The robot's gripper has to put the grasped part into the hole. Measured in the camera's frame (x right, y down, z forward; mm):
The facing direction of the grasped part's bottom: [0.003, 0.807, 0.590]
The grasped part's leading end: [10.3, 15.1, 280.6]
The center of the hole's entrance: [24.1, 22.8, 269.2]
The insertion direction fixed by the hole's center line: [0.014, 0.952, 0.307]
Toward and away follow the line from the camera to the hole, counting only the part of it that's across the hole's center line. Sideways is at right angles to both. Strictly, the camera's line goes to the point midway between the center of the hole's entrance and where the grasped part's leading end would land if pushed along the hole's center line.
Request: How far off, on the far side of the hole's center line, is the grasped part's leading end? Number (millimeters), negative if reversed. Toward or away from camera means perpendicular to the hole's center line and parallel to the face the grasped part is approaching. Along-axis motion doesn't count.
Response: +12.3

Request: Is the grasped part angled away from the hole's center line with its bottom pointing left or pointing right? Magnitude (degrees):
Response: Left, 2°

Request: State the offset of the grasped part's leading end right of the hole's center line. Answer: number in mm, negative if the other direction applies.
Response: -14.5

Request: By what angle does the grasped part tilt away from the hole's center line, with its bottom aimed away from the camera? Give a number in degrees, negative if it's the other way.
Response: +18
